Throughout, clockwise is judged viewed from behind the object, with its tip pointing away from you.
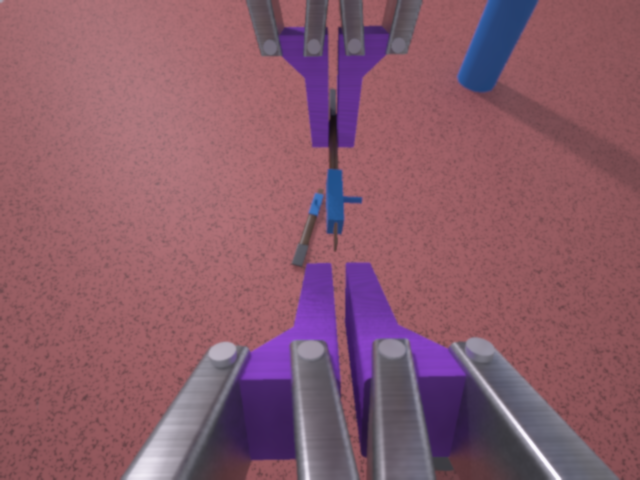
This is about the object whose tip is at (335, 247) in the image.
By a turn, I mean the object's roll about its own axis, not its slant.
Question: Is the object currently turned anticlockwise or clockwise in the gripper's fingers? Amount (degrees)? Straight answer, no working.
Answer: anticlockwise, 4.7°
